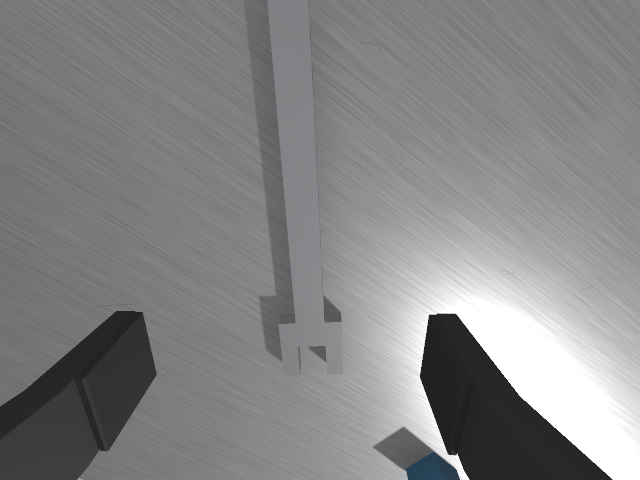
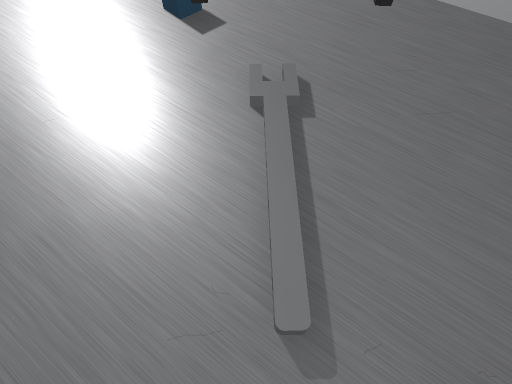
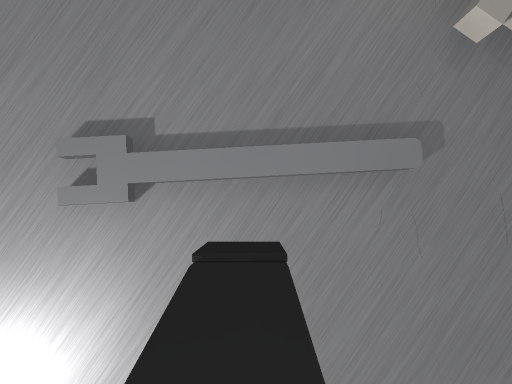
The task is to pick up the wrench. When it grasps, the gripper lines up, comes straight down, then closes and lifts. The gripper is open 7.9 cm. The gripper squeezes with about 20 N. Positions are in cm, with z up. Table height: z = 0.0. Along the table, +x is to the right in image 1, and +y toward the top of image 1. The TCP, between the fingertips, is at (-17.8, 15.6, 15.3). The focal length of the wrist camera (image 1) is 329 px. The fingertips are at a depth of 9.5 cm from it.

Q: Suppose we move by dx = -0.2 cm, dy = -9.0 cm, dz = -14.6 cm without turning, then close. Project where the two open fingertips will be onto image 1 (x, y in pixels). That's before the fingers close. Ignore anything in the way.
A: (257, 315) and (355, 316)

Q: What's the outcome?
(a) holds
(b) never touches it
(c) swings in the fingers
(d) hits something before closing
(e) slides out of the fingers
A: c
